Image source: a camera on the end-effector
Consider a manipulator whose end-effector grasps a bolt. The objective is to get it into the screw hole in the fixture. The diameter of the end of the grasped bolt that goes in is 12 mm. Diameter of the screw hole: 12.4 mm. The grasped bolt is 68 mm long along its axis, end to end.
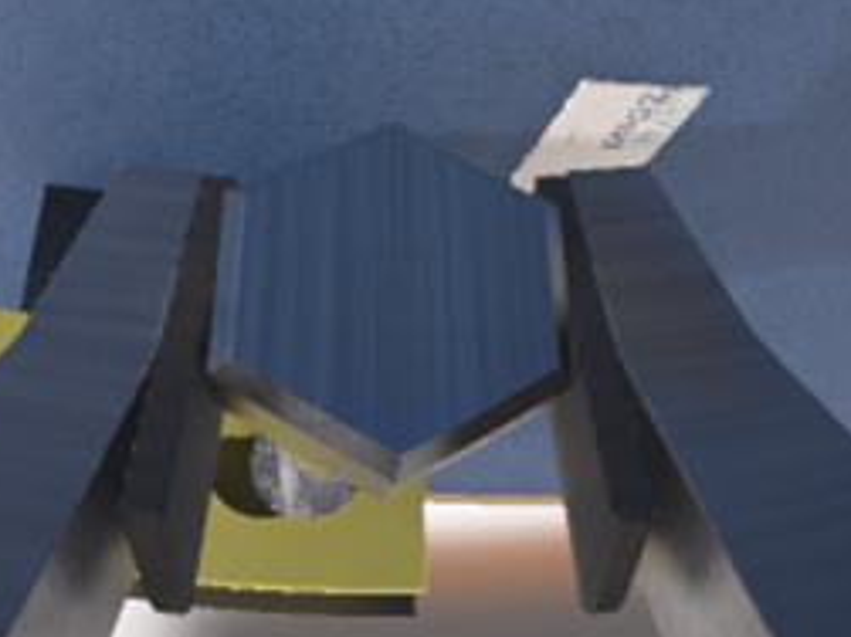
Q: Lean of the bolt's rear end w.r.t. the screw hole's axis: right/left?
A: Right
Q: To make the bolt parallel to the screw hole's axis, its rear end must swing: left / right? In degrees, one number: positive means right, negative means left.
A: -4
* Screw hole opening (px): (261, 469)
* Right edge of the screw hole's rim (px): (316, 472)
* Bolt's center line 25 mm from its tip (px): (325, 432)
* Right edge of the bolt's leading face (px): (357, 472)
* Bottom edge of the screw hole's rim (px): (258, 518)
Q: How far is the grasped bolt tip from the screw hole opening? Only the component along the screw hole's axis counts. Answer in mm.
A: Unclear when looking along the axis: roughly 0 to 5 mm. A look from the side would settle it.
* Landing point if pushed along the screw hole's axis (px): (305, 474)
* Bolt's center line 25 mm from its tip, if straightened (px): (305, 431)
